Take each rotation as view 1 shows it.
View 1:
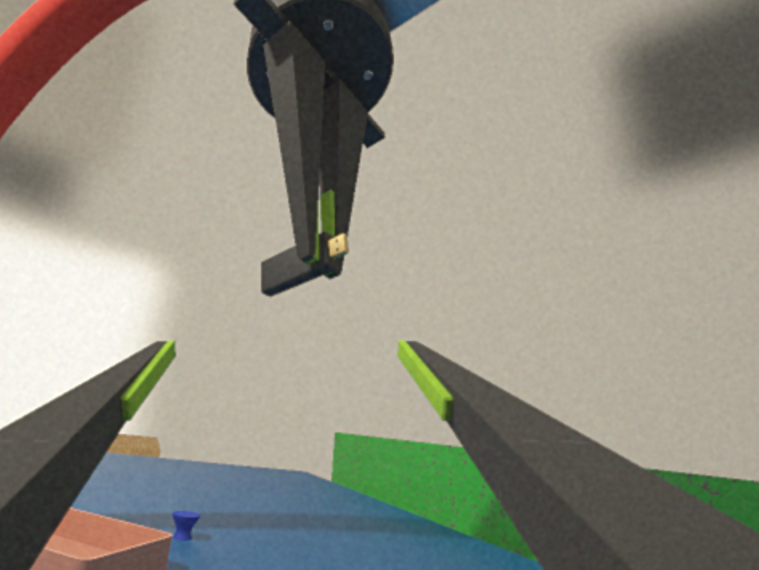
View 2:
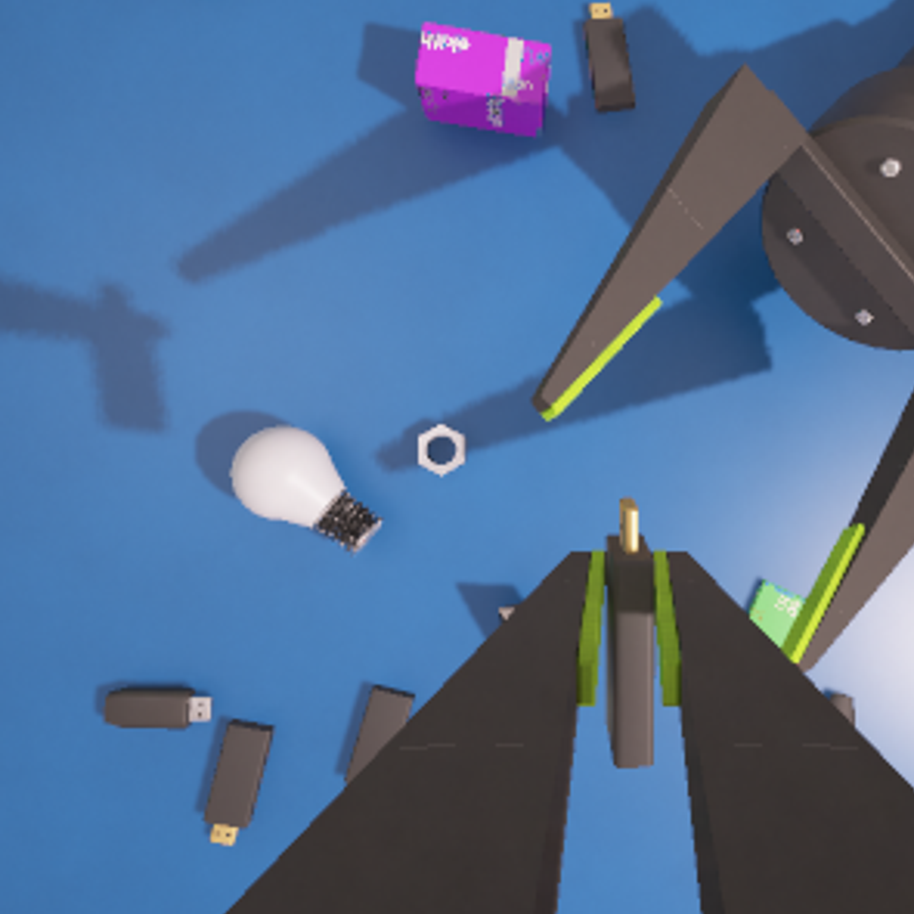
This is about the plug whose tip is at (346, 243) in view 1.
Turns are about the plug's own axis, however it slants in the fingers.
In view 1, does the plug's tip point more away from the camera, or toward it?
toward

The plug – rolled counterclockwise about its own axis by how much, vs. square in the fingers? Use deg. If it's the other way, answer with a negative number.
6.6
